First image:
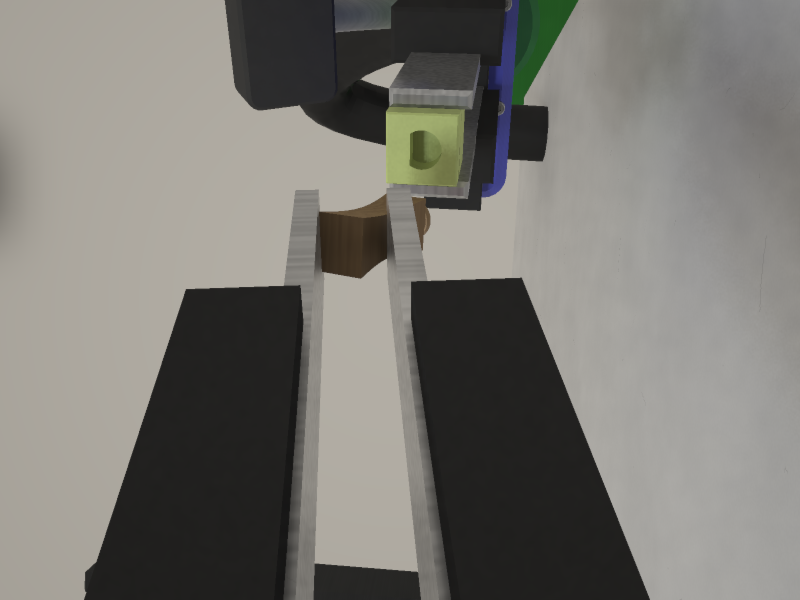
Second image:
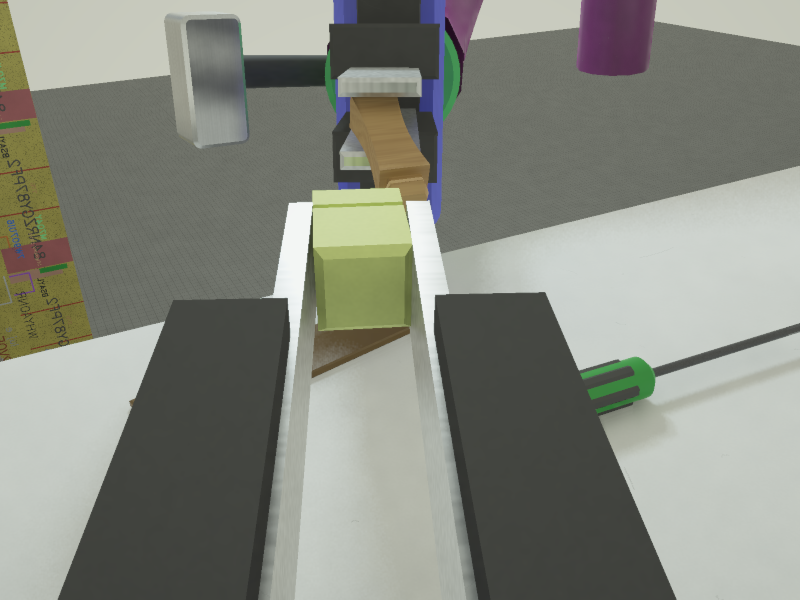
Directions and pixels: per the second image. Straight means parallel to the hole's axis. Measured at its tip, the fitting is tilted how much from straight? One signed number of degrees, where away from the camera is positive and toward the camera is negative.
+19°
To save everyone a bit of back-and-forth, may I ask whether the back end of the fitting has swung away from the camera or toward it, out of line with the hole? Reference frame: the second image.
Toward
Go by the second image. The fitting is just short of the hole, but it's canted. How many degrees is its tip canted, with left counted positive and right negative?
-6°
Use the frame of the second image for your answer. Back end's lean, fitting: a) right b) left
b
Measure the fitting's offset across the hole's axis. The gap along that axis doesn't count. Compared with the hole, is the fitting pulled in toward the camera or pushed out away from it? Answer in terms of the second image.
Pushed out
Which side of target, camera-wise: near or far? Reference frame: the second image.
Far.
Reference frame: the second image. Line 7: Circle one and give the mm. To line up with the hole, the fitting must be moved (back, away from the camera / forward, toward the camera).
Forward, toward the camera, 2 mm
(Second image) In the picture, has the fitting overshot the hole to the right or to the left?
It has overshot to the right.
